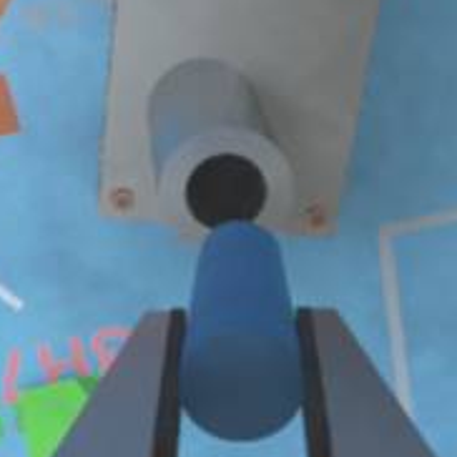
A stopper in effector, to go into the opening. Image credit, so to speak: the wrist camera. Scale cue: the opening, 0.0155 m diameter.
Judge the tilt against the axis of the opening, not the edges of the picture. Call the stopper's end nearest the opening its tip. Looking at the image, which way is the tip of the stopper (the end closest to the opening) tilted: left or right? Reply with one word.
right
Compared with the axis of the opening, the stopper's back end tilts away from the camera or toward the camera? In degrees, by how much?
5° toward
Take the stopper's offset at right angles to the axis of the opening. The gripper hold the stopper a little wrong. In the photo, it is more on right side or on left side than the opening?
Left side
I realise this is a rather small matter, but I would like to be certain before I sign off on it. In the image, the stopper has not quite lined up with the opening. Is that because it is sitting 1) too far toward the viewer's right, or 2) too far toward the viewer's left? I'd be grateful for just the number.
2
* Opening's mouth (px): x=226, y=192
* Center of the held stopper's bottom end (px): x=240, y=260
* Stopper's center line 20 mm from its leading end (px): x=240, y=311
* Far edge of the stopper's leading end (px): x=250, y=296
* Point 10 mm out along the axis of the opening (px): x=232, y=213
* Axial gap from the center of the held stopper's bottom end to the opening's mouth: 29.2 mm
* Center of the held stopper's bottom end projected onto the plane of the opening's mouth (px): x=221, y=193
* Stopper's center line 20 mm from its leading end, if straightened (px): x=256, y=317
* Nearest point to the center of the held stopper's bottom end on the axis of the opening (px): x=245, y=259
